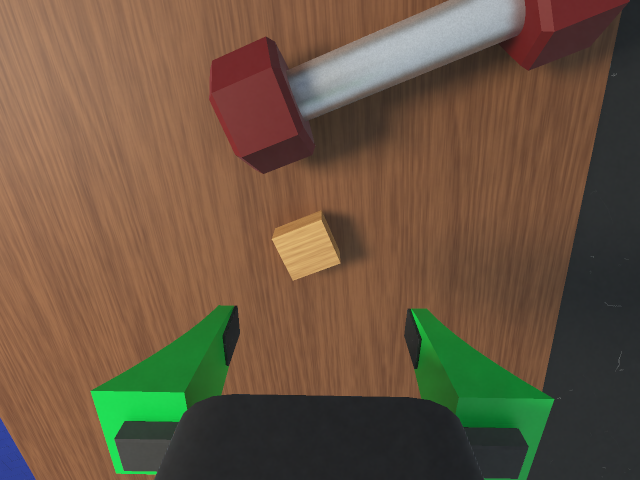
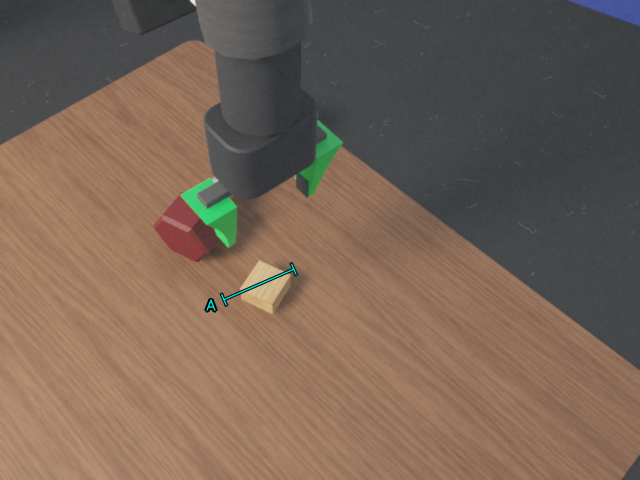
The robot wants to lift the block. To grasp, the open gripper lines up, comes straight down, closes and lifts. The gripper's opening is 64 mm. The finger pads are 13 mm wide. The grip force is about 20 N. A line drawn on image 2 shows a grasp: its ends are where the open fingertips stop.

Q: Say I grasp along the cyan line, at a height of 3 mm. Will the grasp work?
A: Yes.
